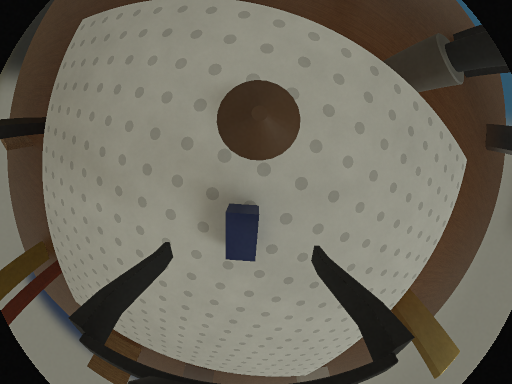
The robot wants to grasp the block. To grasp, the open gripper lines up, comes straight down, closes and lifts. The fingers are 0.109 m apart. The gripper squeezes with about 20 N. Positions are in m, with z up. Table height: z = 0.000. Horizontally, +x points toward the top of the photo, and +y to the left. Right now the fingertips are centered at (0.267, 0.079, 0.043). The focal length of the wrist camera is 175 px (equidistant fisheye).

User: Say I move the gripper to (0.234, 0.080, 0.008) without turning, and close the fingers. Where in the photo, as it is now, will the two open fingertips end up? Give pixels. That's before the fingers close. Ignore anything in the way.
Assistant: (190, 257) and (296, 260)

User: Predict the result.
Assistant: The fingers miss it, and close on air.

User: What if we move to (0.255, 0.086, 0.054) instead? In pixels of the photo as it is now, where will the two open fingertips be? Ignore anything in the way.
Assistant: (161, 268) and (304, 274)

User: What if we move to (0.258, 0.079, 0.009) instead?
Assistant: (187, 238) and (301, 240)

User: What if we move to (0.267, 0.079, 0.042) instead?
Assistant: (172, 249) and (311, 252)

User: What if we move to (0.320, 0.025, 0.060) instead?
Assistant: (232, 190) and (397, 192)

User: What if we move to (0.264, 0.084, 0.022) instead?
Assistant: (176, 239) and (299, 242)

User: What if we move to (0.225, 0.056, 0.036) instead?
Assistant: (207, 284) and (325, 282)

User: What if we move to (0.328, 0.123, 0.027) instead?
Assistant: (126, 171) and (254, 168)
